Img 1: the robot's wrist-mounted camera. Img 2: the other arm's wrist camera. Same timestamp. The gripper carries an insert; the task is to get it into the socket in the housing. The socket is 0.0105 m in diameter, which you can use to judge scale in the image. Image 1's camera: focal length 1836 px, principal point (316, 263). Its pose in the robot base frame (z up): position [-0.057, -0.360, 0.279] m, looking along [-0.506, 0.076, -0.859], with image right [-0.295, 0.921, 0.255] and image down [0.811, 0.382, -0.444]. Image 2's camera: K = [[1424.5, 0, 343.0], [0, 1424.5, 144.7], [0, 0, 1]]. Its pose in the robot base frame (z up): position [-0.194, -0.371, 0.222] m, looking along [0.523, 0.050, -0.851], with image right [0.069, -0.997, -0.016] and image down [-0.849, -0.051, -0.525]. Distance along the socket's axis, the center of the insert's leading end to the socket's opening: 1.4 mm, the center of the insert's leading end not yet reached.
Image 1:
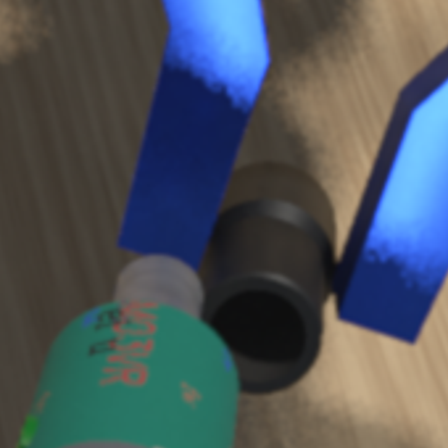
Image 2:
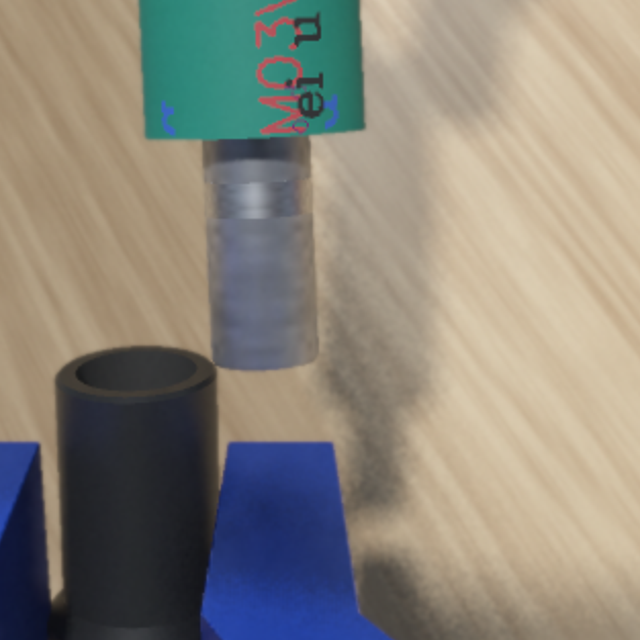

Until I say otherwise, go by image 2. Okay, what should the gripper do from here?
Swing the insert's tail end 8° nearer to the camera, pivoting on its tip. Shift the insert 1.1 cm to the left and 0.3 cm further from the camera. Then push it straight in.
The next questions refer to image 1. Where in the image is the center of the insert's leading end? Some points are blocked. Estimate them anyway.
(159, 293)
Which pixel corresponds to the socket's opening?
(257, 335)
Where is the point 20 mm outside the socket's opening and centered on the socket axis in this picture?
(248, 409)
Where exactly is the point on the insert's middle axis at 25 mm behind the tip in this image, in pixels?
(134, 418)
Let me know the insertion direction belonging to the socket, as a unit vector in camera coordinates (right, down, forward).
[0.01, -0.32, 0.95]
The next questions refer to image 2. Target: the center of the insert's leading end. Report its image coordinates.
(265, 360)
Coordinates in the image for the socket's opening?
(136, 369)
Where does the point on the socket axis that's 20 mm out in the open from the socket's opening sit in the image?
(130, 143)
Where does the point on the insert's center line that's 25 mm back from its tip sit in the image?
(252, 67)
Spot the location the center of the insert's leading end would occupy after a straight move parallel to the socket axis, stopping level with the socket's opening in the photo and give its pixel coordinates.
(265, 376)
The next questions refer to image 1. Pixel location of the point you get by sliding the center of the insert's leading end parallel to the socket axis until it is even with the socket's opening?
(160, 288)
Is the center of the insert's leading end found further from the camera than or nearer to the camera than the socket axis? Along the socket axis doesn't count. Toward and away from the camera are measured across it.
nearer
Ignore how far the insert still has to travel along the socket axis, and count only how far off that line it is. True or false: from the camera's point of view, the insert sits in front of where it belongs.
True
